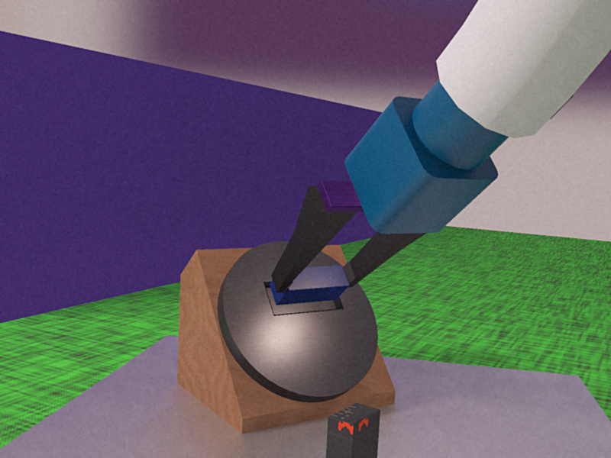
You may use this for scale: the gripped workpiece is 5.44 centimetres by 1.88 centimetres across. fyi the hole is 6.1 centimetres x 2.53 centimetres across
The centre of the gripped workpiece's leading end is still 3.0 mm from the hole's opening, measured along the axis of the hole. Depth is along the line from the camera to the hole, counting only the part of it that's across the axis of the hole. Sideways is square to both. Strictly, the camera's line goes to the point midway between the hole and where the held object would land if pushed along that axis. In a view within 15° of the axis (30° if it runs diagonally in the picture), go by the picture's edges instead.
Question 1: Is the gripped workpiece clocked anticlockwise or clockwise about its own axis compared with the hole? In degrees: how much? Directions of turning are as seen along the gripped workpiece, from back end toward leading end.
0°

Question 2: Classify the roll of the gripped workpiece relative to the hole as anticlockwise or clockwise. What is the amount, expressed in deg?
0°

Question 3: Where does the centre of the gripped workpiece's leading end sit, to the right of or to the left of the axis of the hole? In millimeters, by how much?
left, 2.8 mm

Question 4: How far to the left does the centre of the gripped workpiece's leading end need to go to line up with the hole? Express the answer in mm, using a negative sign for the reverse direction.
-2.8
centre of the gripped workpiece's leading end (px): (302, 292)
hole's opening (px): (304, 295)
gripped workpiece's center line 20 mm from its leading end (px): (314, 279)
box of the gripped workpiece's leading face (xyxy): [268, 279, 335, 305]
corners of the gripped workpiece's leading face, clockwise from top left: (268, 284), (327, 279), (335, 300), (275, 305)
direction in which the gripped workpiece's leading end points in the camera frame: [-0.44, 0.55, 0.71]
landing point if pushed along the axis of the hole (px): (301, 294)
